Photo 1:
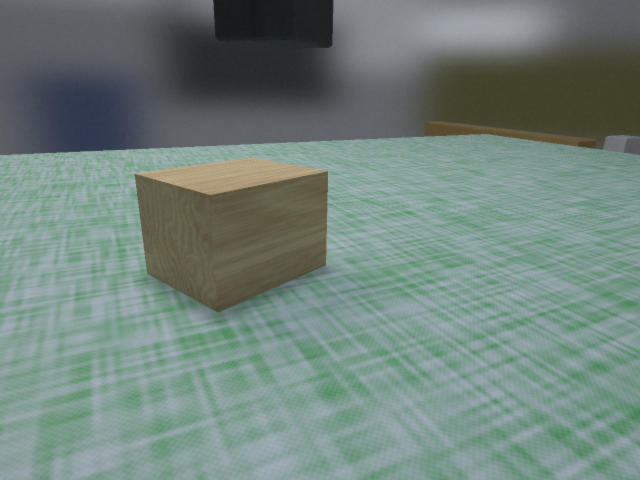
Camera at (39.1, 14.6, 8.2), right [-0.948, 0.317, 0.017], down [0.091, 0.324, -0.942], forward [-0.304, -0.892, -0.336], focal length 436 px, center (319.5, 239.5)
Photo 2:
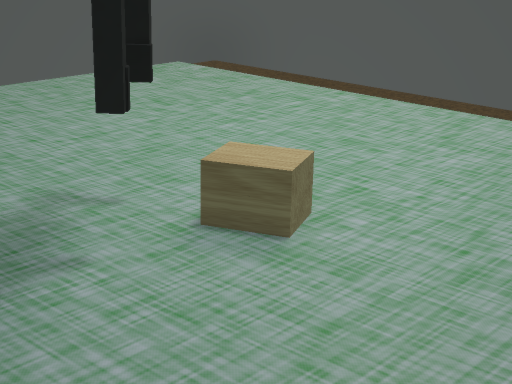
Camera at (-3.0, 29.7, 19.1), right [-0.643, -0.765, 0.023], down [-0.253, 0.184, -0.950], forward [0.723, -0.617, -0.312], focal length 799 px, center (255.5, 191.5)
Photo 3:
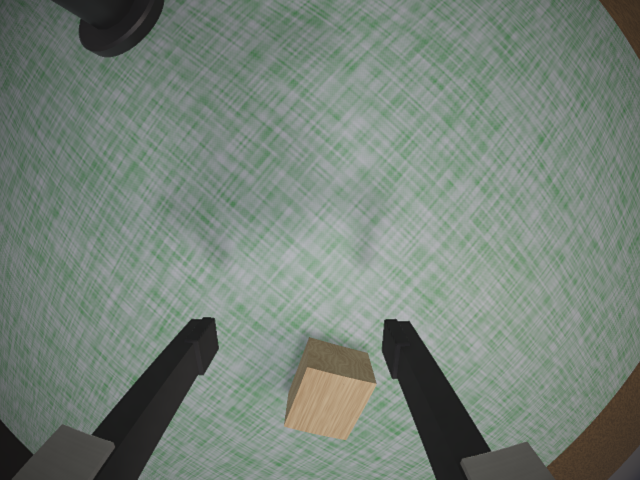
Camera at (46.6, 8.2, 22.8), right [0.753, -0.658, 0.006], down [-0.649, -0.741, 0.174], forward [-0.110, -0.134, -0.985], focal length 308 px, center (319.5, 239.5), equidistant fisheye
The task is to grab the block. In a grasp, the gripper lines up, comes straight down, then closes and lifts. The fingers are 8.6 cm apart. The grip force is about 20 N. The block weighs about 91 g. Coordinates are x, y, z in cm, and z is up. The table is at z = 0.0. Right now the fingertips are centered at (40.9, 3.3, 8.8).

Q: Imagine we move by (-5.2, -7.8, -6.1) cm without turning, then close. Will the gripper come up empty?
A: No.

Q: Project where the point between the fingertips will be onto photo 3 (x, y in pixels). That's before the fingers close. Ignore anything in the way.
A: (321, 399)

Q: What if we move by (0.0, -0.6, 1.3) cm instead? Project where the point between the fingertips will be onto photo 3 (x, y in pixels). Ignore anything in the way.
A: (305, 357)

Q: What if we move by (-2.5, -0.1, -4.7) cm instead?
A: (276, 326)

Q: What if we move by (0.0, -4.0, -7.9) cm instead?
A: (339, 323)

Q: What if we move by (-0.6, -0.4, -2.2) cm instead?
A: (298, 329)
